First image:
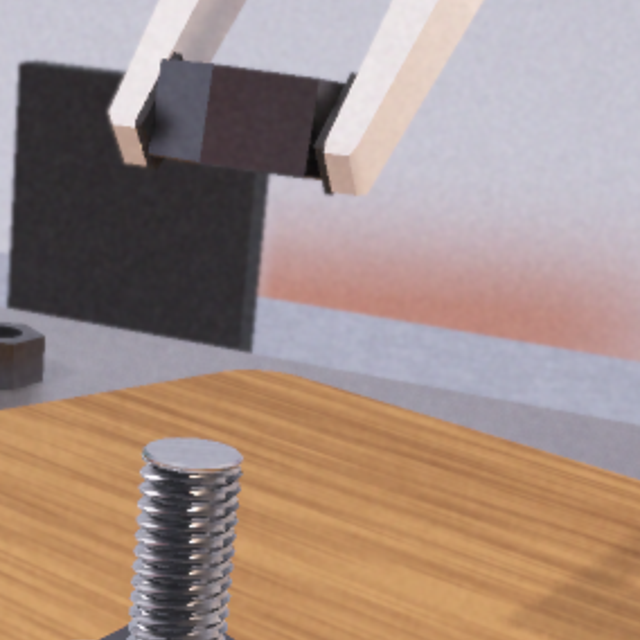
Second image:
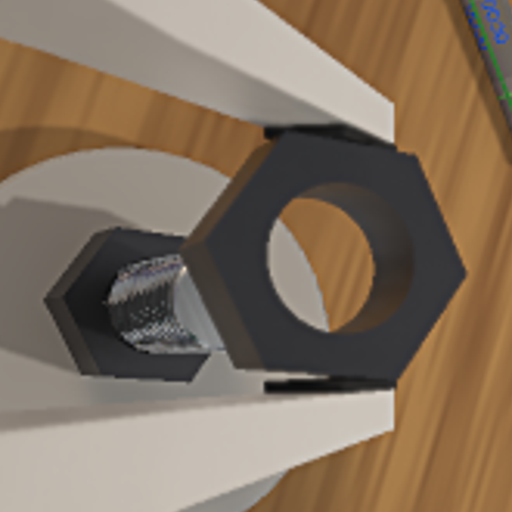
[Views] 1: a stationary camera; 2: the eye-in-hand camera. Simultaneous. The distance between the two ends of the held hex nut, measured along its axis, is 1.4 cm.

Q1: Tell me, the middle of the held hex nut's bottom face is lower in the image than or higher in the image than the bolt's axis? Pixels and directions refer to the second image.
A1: Higher
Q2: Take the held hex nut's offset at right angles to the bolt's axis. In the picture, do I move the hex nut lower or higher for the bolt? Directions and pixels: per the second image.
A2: Move it lower in the picture.
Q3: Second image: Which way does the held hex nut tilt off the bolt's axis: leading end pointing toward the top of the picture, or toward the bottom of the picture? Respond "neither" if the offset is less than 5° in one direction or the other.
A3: neither
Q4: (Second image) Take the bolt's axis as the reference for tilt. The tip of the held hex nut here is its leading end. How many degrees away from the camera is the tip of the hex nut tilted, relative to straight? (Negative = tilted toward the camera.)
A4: 7°
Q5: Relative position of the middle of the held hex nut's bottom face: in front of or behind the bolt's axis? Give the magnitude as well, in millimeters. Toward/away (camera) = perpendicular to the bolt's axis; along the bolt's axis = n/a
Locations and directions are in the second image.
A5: In front, 5.4 mm
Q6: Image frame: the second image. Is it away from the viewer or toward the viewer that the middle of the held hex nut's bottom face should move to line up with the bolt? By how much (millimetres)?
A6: Away, 5.4 mm
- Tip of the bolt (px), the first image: (193, 451)
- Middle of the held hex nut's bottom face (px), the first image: (248, 168)
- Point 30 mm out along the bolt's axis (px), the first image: (210, 254)
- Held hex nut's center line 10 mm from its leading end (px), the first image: (258, 98)
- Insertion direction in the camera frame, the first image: [-0.07, 0.92, 0.38]
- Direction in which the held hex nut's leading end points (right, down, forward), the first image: [-0.13, 0.95, 0.28]
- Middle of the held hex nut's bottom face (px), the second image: (307, 266)
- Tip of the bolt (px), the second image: (225, 299)
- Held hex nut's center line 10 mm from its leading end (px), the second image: (333, 260)
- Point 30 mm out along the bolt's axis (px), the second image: (310, 291)
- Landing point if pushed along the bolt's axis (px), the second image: (187, 283)
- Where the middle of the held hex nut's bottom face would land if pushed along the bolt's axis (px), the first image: (222, 445)
